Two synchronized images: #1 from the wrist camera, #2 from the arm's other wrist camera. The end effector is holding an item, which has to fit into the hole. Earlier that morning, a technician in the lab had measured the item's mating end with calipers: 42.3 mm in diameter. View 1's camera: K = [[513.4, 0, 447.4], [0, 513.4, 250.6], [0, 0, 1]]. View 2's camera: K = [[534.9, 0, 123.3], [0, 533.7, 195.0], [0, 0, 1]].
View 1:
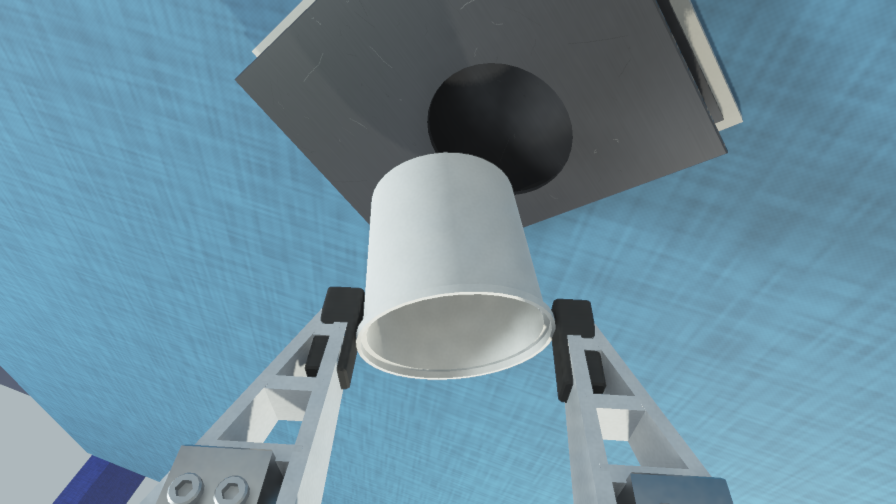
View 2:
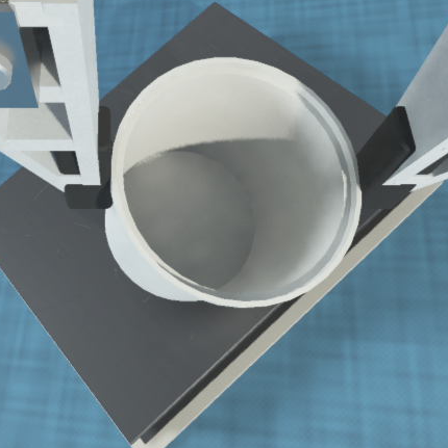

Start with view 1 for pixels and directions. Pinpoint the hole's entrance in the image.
(497,135)
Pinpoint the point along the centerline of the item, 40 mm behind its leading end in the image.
(454,323)
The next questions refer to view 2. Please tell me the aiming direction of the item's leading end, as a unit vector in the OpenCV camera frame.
[-0.14, 0.25, 0.96]
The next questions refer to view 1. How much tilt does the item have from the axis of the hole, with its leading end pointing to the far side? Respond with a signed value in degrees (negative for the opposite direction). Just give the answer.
-2.9
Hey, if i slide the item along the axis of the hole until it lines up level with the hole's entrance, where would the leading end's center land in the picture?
(460,168)
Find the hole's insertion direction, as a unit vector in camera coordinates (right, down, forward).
[0.30, -0.67, 0.68]
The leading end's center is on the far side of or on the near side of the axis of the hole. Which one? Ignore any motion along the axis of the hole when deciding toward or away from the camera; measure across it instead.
far side
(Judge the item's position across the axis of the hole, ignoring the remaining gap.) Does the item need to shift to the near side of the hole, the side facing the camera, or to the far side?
near
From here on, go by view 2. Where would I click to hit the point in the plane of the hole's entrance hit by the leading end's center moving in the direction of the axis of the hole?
(191,244)
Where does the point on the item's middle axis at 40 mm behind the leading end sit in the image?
(230,182)
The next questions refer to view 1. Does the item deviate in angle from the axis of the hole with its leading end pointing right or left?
left
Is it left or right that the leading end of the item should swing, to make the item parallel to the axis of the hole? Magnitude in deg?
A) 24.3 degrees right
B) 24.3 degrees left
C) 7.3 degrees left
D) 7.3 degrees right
A
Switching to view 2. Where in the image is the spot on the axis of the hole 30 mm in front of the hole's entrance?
(214,151)
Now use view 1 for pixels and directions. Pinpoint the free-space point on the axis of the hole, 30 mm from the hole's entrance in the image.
(470,194)
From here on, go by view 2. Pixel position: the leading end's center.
(182,222)
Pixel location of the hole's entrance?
(224,196)
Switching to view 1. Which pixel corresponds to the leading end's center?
(442,204)
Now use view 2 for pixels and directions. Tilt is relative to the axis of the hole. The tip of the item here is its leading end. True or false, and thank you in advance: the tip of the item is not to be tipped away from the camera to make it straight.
True
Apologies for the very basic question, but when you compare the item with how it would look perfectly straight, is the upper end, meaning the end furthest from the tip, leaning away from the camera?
No
